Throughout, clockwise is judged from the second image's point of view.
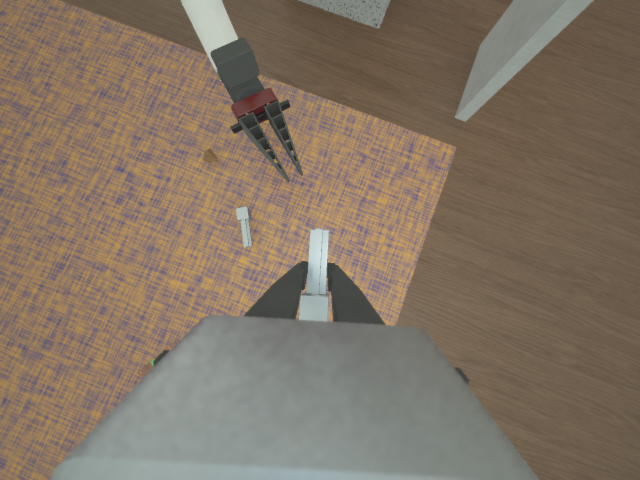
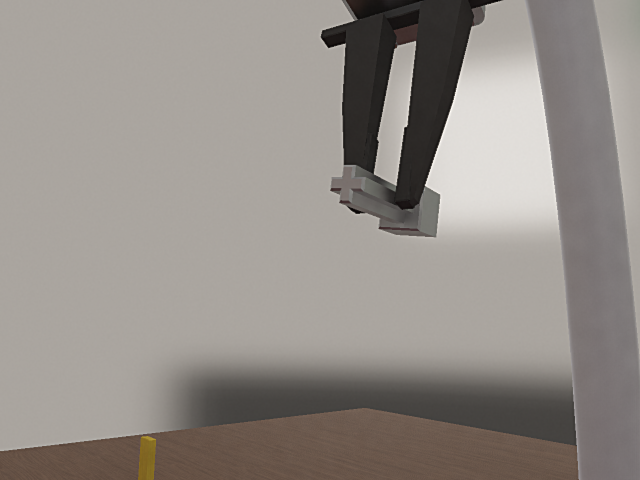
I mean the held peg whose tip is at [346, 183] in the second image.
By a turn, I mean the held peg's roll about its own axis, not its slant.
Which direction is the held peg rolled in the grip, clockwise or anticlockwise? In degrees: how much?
7° clockwise
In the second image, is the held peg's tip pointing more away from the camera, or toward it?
toward
